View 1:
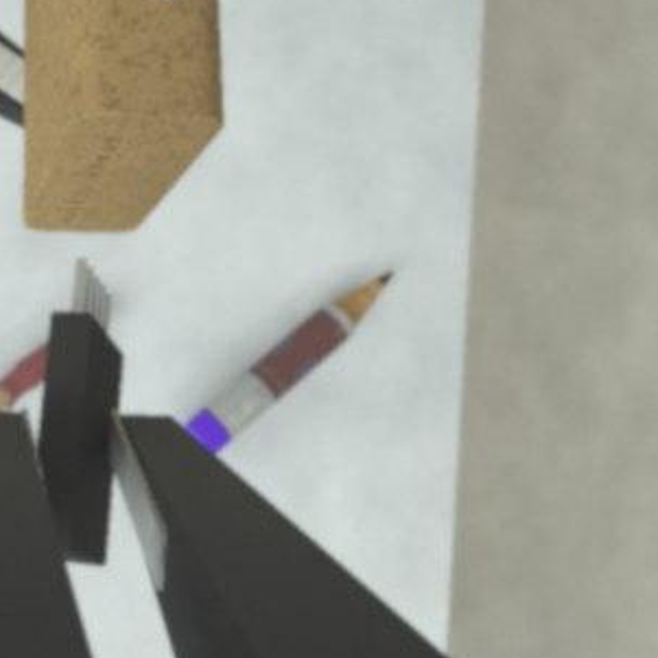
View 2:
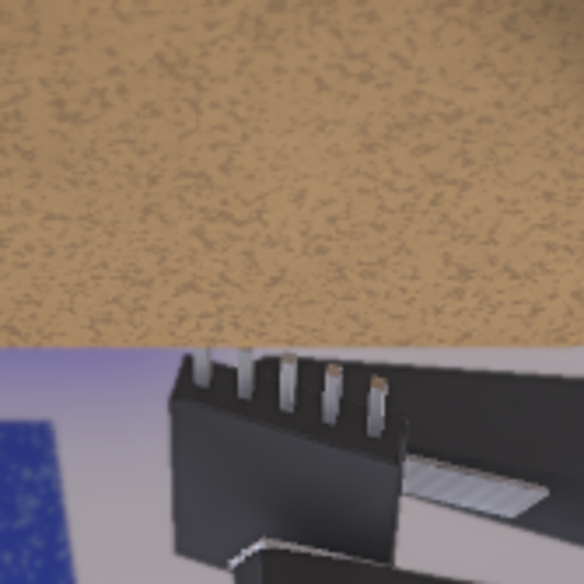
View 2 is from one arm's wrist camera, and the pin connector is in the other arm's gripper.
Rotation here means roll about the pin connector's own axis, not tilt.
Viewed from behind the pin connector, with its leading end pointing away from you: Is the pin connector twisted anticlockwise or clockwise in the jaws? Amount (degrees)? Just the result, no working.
Anticlockwise, 20 degrees

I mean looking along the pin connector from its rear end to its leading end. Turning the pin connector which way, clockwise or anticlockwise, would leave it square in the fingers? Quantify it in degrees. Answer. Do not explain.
Clockwise, 20 degrees

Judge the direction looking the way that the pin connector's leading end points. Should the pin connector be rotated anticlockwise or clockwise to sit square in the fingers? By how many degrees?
Clockwise, 20 degrees
